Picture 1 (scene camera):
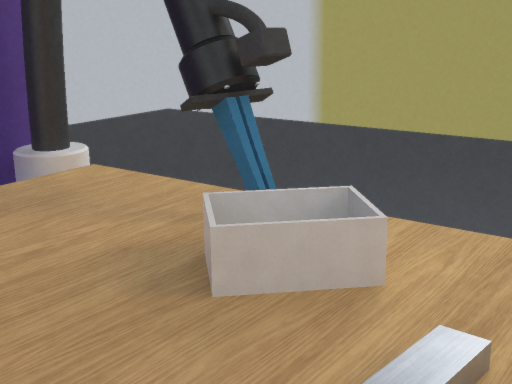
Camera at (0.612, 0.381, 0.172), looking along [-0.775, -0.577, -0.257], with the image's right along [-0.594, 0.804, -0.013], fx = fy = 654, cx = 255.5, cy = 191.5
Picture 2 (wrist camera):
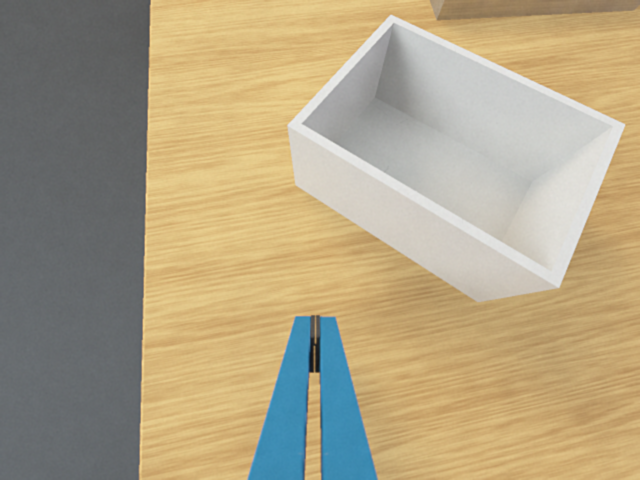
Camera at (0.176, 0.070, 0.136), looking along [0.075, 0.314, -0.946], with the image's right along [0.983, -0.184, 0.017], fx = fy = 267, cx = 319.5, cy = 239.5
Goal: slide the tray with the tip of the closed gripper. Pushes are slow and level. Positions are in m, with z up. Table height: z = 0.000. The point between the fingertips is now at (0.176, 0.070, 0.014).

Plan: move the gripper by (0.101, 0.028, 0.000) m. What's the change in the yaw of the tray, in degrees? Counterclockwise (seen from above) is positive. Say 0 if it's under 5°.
31

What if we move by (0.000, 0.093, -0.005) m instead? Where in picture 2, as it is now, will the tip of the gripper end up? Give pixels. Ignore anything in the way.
(285, 157)

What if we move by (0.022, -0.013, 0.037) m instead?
(397, 362)

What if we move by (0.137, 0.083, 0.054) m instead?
(632, 30)

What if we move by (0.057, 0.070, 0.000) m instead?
(397, 172)

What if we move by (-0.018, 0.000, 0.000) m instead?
(272, 339)
